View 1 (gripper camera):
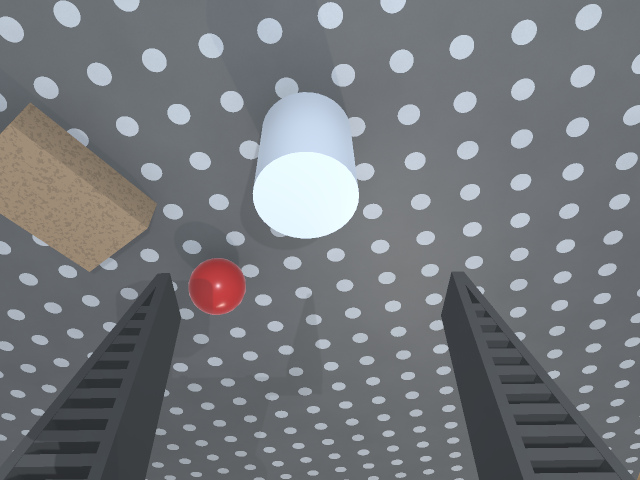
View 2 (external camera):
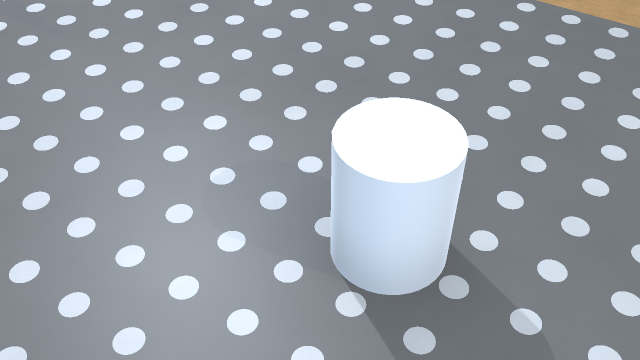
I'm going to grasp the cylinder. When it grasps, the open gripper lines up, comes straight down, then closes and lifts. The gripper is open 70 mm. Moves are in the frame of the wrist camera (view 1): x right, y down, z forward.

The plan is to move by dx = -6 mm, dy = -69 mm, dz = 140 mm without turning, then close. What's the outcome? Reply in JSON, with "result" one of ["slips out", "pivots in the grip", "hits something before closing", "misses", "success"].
{"result": "success"}
